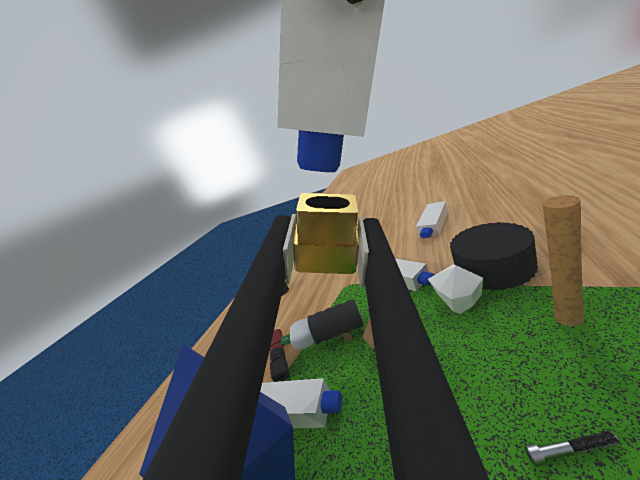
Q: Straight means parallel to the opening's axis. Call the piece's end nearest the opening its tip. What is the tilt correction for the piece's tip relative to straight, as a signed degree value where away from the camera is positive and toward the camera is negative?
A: +7.7°

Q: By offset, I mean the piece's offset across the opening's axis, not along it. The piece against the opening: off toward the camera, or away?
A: toward the camera

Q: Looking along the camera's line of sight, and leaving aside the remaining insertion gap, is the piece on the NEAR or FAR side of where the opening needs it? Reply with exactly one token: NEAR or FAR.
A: NEAR

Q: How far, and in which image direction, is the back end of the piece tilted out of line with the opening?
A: 4.4° to the right

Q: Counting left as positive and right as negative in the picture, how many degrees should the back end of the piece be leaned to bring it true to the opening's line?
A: 4.4°

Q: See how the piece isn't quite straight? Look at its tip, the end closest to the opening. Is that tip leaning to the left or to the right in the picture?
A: Left

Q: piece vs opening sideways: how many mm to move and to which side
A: 3 mm, right
